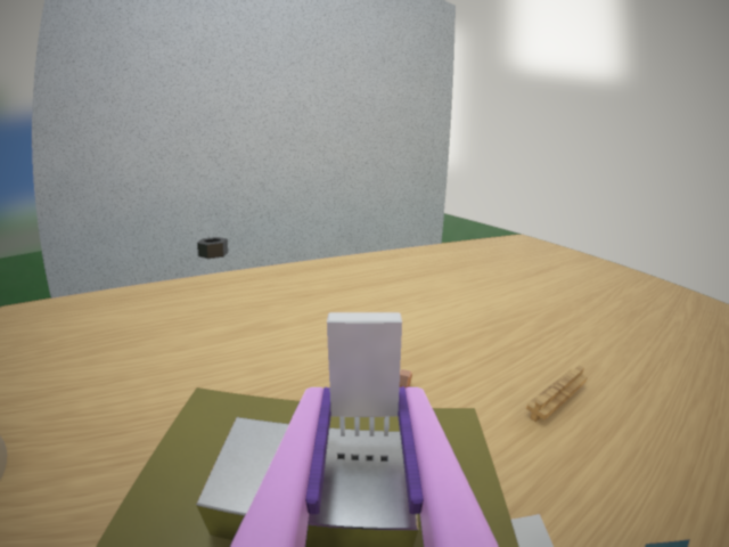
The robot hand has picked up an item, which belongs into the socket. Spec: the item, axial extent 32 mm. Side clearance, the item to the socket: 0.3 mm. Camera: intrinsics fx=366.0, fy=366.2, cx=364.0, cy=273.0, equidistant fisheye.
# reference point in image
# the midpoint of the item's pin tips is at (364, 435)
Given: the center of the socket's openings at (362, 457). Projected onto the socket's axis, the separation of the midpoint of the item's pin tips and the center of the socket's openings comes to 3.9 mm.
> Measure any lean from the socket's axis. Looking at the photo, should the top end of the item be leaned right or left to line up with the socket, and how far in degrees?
Right, 2.9°
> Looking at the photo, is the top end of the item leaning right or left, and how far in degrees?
Left, 2.9°
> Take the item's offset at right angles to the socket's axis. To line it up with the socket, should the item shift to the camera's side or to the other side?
the camera's side
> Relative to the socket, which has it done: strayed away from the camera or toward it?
away
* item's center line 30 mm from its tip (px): (364, 325)
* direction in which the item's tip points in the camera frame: [0.00, 0.96, 0.29]
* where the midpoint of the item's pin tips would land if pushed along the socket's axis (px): (363, 446)
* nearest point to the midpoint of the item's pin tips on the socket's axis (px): (363, 446)
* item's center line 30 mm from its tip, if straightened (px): (371, 327)
